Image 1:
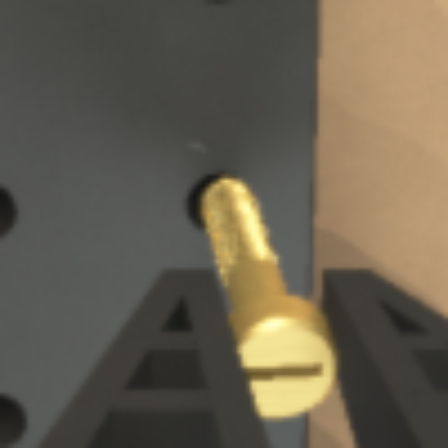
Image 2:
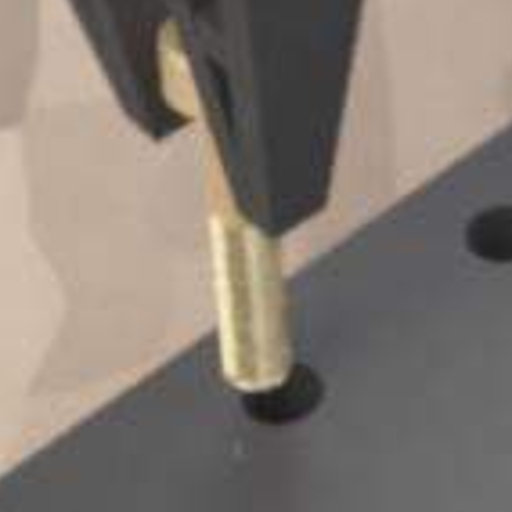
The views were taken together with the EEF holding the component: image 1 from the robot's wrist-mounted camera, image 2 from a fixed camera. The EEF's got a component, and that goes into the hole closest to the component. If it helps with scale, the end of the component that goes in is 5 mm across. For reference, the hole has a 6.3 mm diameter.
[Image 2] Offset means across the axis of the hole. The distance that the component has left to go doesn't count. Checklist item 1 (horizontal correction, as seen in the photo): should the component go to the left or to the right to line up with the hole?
Right

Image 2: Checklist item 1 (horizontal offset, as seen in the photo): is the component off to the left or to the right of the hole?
Left

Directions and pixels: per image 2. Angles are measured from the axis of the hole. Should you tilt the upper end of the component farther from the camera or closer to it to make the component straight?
closer

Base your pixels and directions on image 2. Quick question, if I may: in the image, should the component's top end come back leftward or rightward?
It should come back 5° leftward.

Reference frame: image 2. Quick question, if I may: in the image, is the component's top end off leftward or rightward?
It is off 5° rightward.
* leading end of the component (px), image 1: (228, 202)
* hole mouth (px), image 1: (218, 204)
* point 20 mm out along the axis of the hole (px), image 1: (238, 281)
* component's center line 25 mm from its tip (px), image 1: (271, 341)
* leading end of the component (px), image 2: (257, 369)
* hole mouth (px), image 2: (282, 392)
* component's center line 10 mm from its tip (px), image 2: (248, 262)
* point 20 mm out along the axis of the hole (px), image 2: (244, 202)
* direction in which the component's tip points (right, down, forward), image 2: [0.00, 0.79, 0.62]
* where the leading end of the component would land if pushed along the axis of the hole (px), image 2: (263, 398)
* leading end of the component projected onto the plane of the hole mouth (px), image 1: (224, 191)

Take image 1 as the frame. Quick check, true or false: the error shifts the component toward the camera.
True

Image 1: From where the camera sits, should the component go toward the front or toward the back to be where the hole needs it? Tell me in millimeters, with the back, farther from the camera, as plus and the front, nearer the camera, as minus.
+1.1 mm
